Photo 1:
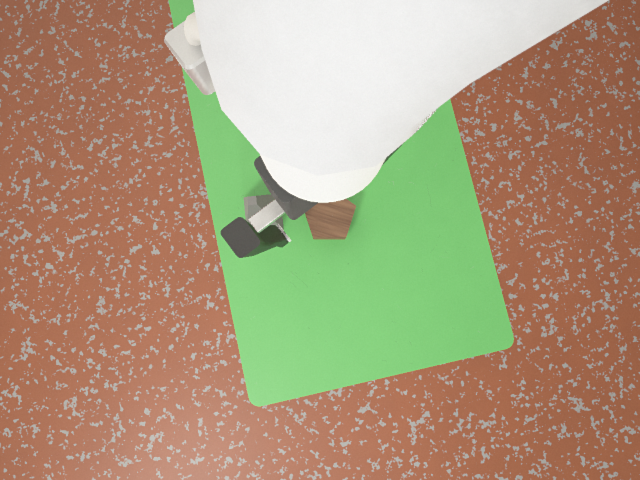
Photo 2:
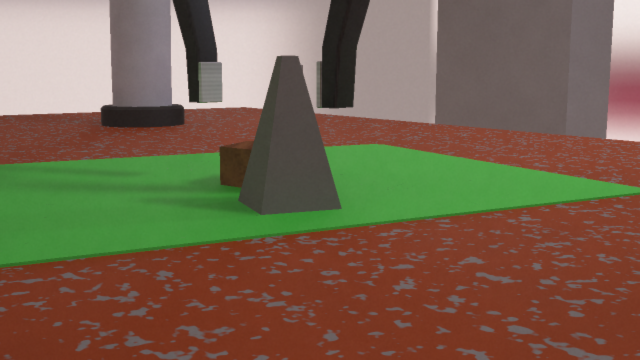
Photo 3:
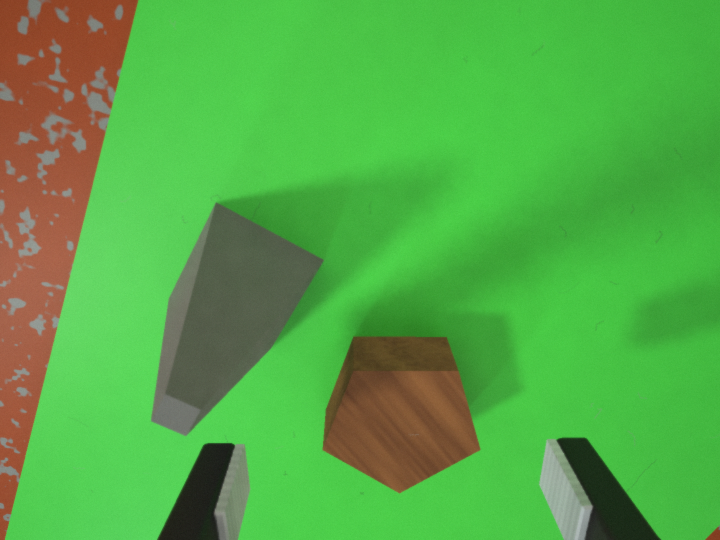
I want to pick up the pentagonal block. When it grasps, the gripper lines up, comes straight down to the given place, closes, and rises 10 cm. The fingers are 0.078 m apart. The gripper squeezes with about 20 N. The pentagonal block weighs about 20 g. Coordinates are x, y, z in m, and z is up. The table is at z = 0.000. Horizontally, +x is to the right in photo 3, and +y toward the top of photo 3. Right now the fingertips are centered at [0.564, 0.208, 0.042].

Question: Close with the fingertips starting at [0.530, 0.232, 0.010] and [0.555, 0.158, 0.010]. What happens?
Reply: A finger hits the pyramid on the way in.
